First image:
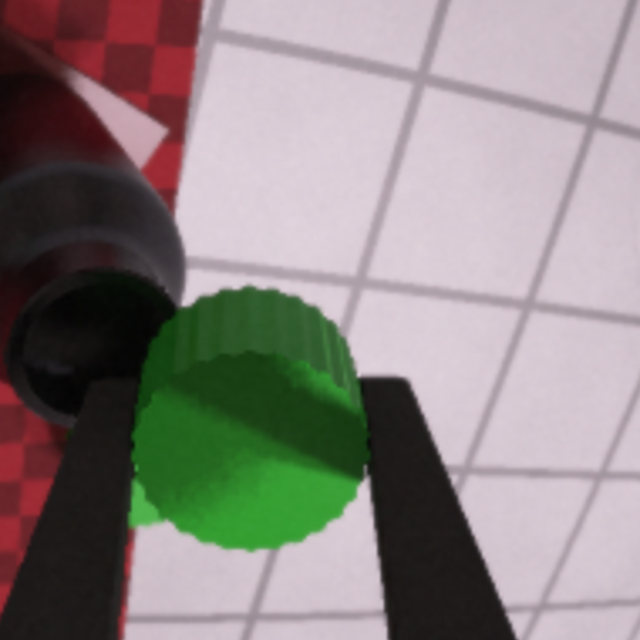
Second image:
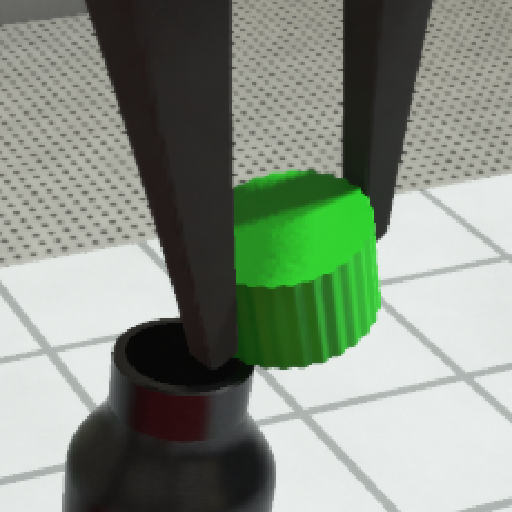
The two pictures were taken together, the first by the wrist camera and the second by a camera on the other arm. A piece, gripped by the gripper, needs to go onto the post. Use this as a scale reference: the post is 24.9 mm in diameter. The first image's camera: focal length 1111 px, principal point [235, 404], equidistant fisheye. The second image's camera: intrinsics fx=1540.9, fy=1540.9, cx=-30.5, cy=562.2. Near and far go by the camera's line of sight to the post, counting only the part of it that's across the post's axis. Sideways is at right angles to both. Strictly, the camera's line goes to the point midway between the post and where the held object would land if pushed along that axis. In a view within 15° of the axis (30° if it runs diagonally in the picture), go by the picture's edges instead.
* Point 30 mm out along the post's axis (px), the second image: [201, 196]
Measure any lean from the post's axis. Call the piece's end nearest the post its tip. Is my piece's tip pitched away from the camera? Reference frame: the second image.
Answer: Yes.
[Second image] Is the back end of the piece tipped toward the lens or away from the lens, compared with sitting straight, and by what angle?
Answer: Toward the lens, 13°
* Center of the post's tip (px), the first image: [96, 352]
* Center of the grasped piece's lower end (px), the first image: [249, 383]
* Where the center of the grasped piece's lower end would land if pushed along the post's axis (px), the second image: [290, 333]
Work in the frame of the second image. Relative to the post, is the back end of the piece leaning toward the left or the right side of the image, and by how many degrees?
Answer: Toward the left side, 13 degrees
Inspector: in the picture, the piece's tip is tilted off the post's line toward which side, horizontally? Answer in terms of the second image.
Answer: Right
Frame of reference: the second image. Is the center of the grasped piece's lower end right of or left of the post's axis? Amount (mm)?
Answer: Right, 17.8 mm
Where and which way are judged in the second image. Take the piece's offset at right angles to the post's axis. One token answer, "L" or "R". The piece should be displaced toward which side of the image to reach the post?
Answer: L
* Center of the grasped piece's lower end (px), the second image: [294, 309]
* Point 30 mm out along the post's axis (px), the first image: [152, 474]
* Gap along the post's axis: 4.8 mm
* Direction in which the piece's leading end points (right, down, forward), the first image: [0.00, -0.50, 0.86]
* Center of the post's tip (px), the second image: [183, 353]
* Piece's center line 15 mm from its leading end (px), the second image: [284, 243]
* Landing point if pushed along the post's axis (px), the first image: [238, 367]
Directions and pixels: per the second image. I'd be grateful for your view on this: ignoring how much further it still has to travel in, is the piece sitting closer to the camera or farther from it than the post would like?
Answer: farther
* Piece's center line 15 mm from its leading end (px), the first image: [250, 441]
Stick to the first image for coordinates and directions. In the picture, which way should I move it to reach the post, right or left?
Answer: left
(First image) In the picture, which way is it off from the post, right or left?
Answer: right
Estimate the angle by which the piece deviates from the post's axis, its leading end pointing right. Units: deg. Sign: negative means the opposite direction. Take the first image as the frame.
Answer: 16
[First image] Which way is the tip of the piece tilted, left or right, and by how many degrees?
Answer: Right, 16 degrees
